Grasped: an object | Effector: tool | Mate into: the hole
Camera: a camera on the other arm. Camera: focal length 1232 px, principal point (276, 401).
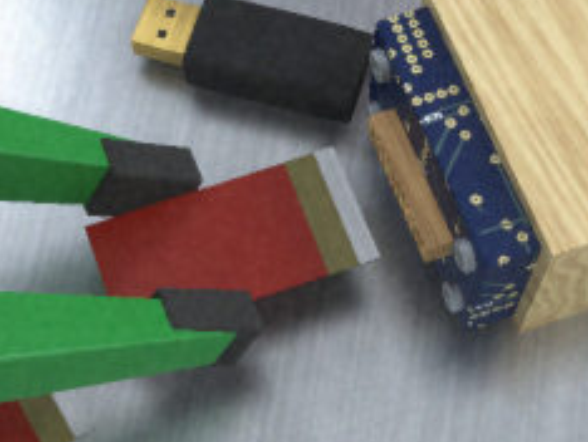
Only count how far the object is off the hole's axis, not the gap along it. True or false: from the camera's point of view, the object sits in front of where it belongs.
False
